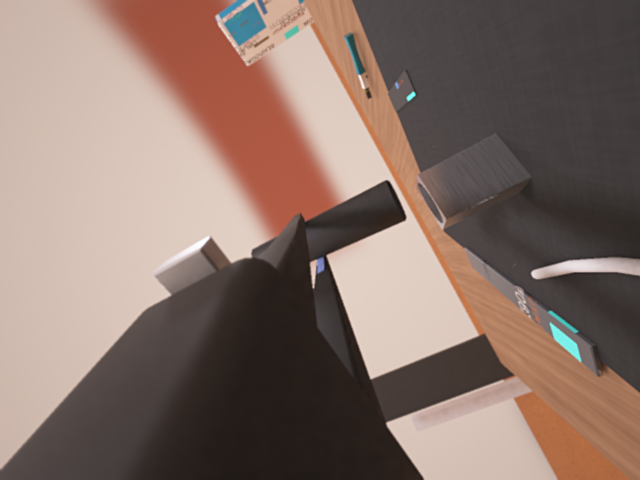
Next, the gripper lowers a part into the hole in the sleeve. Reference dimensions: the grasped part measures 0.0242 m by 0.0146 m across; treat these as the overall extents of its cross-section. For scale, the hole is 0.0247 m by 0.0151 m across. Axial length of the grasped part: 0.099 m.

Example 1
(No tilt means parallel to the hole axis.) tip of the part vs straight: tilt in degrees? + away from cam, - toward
-14°
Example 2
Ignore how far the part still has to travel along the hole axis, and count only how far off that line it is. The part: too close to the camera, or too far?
Too far
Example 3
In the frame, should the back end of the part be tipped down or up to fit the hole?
down
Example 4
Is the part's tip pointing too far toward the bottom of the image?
Yes
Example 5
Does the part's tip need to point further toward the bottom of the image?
No
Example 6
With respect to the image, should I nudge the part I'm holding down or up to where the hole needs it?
down
